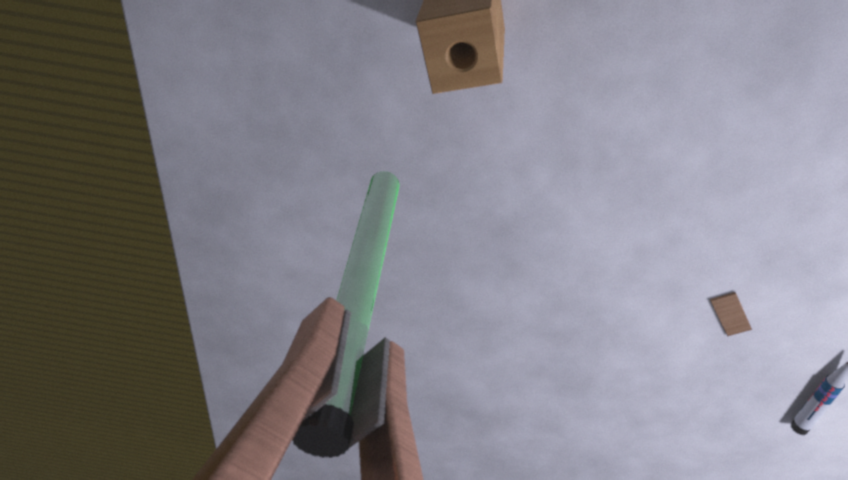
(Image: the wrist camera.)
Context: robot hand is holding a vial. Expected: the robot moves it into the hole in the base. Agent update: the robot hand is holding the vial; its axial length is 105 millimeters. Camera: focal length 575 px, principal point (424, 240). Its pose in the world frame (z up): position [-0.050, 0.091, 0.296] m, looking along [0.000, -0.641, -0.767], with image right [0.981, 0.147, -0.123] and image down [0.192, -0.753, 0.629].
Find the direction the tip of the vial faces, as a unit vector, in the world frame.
[-0.04, 0.00, -1.00]
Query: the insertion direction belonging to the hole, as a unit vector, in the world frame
[0.00, 0.00, -1.00]
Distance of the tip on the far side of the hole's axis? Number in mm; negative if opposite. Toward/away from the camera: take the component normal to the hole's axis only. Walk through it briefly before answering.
Tip at (385, 182), hole at (461, 56)
Gap along the axis ≈ 56.7 mm
Pushed straight in, it lands at (407, 111)
Its miss has a component of 67.0 px farther from the camera
Scale that way ≈ 2.21 px/mm
Offset = 67.0 / 2.21 = 30.3 mm
Answer: 30.3
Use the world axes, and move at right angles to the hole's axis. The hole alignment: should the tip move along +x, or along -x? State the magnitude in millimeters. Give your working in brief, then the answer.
Move right ≈ 16.3 mm, along [1.00, -0.08, 0.00]
Move farther from the camera ≈ -30.4 mm, along [-0.08, -1.00, 0.00]
x: 16.3 × 1.0 + -30.4 × -0.08 = 18.7 mm
Answer: 18.7 mm +x
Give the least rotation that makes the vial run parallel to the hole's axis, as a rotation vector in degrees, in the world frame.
[0, -2, 0]
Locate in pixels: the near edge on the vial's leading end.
(387, 171)
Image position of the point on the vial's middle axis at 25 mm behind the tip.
(374, 224)
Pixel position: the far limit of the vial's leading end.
(382, 192)
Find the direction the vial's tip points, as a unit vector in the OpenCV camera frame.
[0.09, -0.63, 0.77]
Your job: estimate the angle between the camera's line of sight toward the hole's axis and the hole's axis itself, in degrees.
22
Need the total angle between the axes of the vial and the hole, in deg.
2
